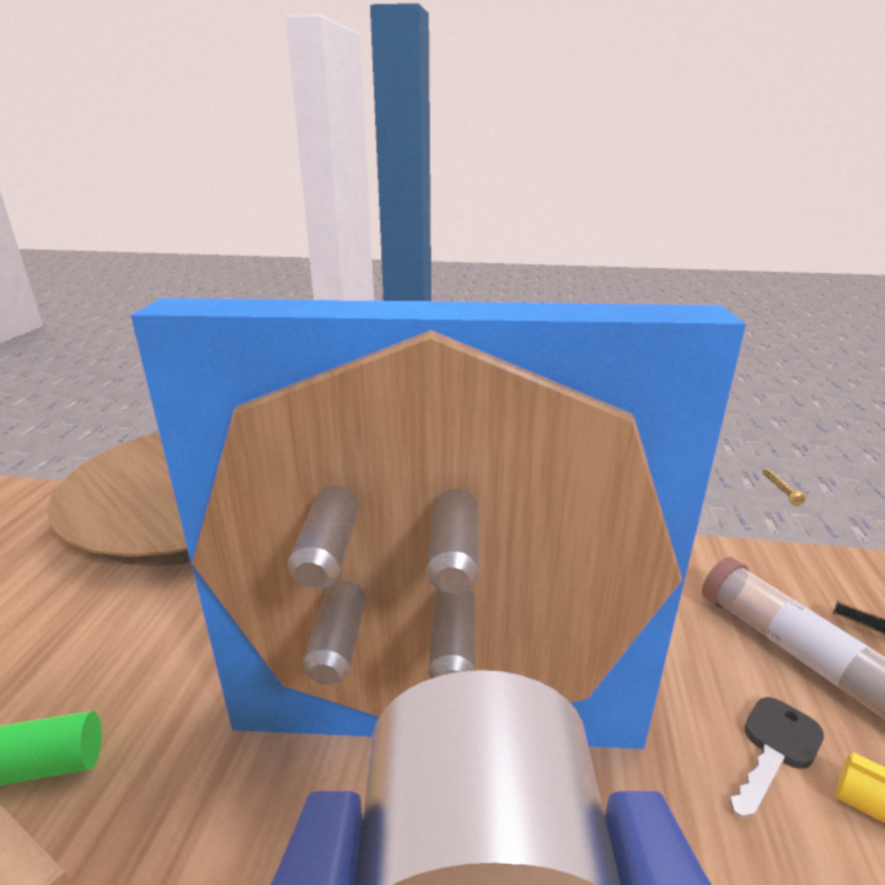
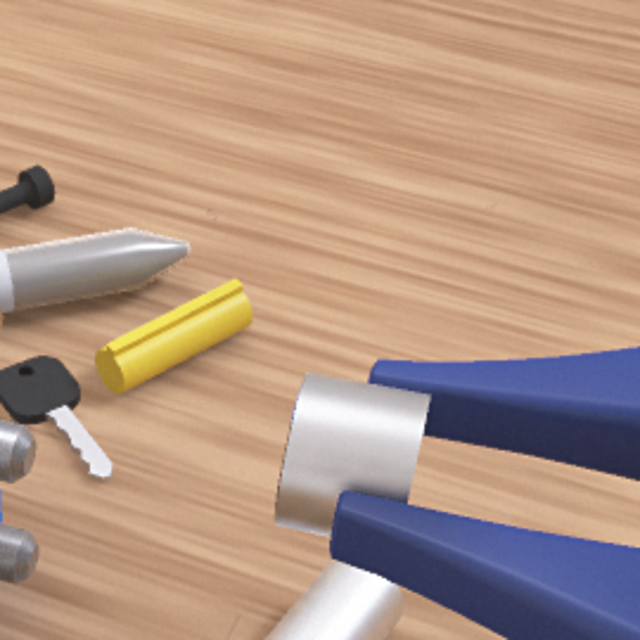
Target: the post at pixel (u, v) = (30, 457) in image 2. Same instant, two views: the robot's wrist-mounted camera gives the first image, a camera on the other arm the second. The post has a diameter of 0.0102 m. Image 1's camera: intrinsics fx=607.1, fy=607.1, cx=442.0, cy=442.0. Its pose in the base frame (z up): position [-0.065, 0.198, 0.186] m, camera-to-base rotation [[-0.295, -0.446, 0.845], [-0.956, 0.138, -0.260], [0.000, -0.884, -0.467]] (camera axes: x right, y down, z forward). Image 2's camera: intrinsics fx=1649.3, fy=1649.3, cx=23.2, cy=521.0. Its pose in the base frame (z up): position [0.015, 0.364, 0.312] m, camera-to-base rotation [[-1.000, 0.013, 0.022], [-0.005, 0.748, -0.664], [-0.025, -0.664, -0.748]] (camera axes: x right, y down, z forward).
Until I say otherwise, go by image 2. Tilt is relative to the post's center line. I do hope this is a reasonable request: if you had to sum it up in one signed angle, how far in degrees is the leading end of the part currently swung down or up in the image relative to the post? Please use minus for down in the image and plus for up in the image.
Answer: -2°

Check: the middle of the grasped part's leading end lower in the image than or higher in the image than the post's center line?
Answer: Higher

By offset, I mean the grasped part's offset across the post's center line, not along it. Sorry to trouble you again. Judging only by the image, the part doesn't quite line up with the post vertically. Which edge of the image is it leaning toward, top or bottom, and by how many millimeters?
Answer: Top, 11.6 mm

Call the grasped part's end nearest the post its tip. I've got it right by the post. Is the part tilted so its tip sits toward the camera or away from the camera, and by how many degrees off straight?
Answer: Tip toward the camera, 2°

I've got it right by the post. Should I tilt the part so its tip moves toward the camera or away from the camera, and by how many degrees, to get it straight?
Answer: Tip away from the camera, 2°

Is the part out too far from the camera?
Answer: No

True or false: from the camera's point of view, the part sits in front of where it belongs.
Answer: True
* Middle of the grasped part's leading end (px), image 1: (478, 743)
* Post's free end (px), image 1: (452, 579)
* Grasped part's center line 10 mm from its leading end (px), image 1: (483, 831)
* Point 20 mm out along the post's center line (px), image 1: (447, 662)
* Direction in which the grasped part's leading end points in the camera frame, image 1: [0.00, -0.46, 0.89]
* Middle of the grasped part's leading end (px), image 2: (290, 448)
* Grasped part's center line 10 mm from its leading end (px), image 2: (353, 461)
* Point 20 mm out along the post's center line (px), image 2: (142, 485)
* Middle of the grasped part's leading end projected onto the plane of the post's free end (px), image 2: (38, 388)
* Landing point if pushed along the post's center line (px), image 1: (478, 528)
